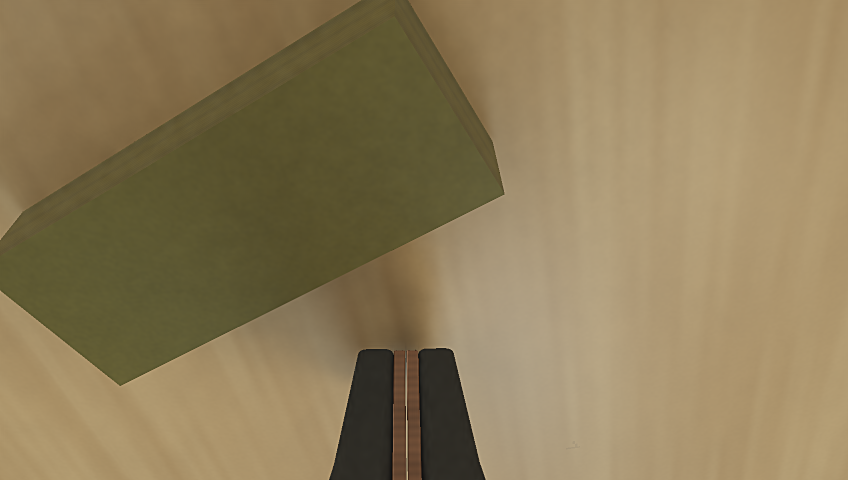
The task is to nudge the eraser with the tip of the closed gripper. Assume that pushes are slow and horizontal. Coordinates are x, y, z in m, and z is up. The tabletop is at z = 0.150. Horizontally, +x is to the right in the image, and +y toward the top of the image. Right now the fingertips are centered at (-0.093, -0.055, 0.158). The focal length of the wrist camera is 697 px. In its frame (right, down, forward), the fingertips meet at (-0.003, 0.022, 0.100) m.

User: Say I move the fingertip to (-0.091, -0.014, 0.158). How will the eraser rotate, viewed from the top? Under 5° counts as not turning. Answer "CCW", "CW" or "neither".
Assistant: CCW

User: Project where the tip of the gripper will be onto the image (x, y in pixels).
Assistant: (423, 140)

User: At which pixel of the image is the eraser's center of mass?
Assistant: (243, 203)

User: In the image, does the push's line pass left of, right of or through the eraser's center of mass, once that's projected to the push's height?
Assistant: Right of it

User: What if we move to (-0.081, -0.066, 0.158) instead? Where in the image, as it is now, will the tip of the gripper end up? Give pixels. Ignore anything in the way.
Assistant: (487, 439)

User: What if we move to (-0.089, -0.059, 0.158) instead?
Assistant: (434, 408)
